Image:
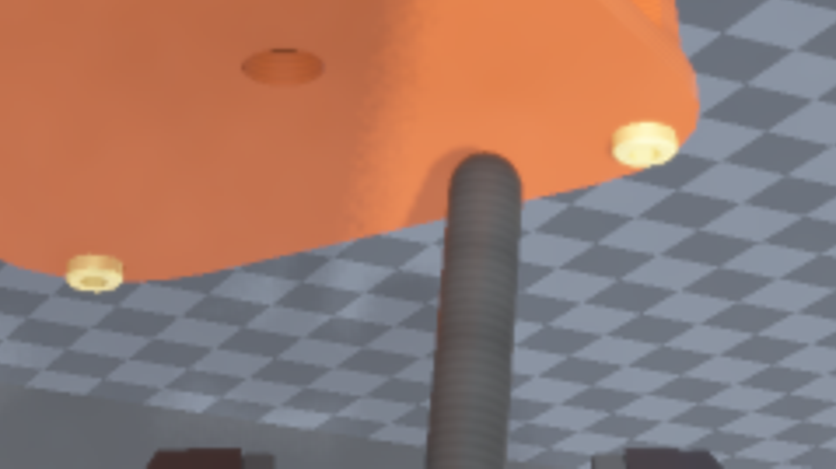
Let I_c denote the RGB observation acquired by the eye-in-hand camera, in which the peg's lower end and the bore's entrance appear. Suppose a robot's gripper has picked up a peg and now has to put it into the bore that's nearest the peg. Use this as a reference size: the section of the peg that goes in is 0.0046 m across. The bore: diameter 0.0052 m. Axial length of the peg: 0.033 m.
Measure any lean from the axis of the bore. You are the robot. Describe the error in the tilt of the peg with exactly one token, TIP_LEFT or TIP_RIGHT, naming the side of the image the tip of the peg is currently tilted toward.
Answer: TIP_RIGHT

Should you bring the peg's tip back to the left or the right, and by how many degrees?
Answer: The left, 7°

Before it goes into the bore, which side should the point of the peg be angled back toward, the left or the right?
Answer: It should be angled back toward the left.

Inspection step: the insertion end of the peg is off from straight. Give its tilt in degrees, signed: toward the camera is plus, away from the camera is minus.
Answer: -4°

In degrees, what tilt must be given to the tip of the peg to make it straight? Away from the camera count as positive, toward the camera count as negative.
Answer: -4°

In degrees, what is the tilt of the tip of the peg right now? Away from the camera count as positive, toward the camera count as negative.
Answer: +4°

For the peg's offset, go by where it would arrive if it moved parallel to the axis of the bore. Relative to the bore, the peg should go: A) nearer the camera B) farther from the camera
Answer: A

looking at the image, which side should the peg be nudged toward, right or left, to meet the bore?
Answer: left
